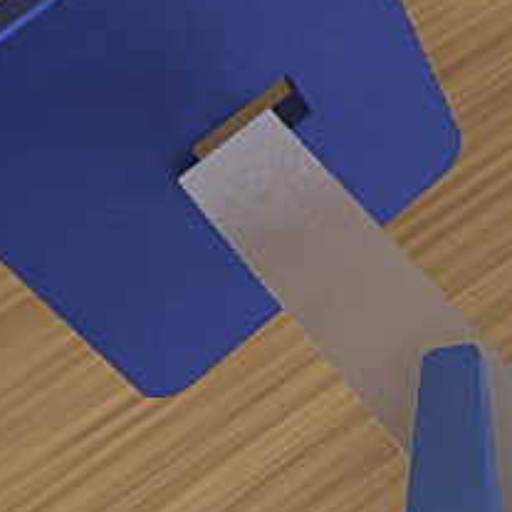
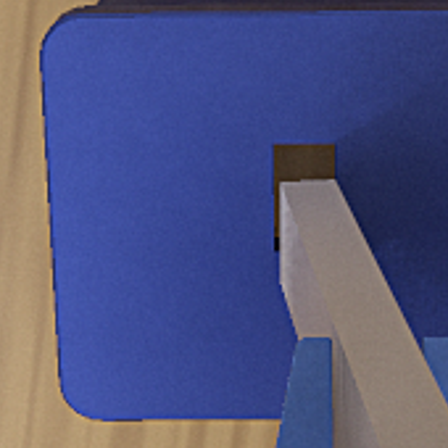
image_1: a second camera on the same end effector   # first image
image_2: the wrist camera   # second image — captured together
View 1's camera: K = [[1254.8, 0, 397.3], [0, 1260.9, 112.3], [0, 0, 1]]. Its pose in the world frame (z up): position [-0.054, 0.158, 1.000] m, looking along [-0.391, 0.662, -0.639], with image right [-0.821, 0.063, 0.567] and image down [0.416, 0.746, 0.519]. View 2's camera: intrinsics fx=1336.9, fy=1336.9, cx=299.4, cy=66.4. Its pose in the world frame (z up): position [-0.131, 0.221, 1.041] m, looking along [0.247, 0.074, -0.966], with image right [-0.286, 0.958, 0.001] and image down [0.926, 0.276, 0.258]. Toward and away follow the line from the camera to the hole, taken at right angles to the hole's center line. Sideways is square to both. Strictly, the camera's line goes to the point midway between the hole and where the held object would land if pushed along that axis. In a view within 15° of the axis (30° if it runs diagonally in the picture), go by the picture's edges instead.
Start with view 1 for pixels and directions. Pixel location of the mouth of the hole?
[253, 130]
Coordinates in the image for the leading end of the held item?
[230, 155]
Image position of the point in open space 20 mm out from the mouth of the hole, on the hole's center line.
[374, 260]
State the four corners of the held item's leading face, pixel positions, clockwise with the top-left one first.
[180, 175], [263, 110], [278, 135], [198, 199]
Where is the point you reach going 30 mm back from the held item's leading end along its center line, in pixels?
[436, 388]
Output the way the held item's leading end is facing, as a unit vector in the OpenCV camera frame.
[-0.61, -0.59, 0.53]
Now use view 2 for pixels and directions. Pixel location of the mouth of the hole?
[304, 198]
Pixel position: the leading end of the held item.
[306, 229]
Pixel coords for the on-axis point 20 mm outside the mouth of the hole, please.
[305, 284]
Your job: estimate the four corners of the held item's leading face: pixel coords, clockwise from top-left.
[283, 184], [329, 182], [329, 273], [284, 276]
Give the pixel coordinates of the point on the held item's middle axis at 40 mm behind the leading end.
[391, 442]
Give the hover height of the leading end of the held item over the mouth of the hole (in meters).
0.0005 m
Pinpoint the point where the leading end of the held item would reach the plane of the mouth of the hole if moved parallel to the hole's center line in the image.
[306, 227]
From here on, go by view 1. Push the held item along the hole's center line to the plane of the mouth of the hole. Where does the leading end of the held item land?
[228, 152]
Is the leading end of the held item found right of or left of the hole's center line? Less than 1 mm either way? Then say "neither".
left
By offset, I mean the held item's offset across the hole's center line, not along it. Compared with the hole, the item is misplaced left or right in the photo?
Left
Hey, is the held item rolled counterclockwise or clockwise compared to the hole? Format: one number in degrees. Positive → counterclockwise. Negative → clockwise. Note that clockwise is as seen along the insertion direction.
0
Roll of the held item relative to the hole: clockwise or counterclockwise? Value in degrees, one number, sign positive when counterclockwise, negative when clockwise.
0
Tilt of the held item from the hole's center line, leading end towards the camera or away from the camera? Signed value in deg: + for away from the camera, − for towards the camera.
-8
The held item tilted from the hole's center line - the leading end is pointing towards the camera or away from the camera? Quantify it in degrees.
towards, 8°
